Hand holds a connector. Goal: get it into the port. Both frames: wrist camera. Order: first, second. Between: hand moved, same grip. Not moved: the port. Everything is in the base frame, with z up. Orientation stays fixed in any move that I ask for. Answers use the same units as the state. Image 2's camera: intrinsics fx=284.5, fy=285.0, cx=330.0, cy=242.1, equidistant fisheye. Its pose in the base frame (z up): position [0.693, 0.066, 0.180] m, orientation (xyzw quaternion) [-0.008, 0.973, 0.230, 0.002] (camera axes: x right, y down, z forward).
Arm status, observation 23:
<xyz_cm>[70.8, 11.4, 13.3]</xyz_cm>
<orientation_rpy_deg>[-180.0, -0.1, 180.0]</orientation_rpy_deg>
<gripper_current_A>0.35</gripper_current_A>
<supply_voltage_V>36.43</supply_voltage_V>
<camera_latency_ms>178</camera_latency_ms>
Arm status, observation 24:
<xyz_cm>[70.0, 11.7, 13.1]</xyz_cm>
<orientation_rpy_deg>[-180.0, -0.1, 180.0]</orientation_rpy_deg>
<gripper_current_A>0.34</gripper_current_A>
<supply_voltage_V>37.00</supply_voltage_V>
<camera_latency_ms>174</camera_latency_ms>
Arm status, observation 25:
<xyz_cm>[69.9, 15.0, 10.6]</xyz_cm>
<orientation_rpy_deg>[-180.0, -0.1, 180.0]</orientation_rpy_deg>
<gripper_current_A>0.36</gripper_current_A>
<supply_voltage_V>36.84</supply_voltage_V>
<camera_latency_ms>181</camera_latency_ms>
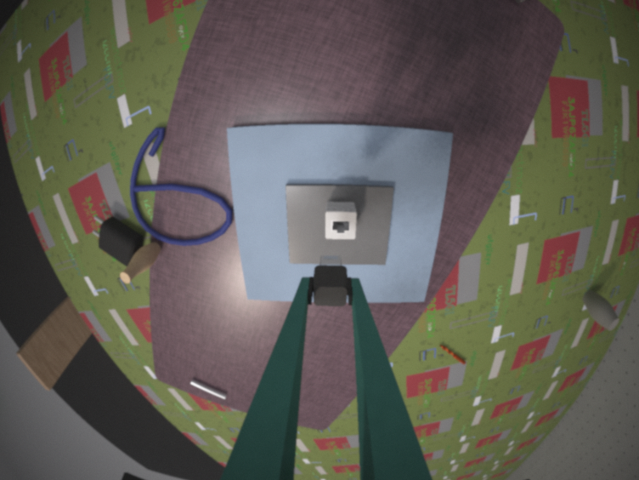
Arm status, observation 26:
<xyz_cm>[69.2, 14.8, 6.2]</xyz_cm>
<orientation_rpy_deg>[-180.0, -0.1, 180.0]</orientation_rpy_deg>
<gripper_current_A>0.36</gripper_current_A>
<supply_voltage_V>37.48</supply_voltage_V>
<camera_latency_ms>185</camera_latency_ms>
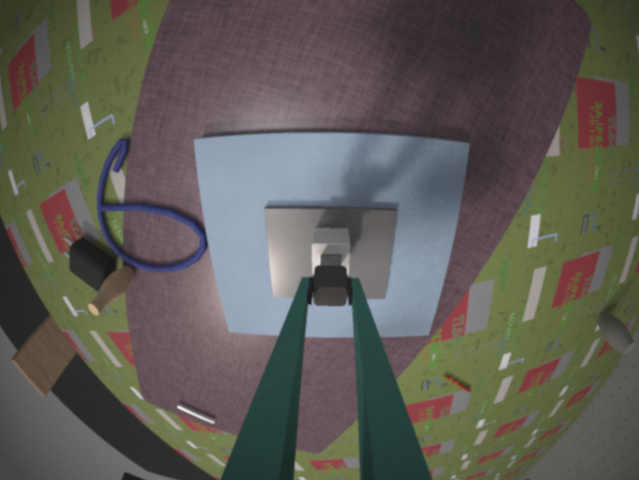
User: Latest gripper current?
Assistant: 0.36 A
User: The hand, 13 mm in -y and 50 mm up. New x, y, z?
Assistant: [69.2, 13.5, 11.2]
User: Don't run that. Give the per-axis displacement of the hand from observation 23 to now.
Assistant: [-1.6, 3.4, -7.1]
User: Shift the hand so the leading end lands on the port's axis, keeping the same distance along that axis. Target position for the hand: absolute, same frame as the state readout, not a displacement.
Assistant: [69.2, 14.8, 6.2]
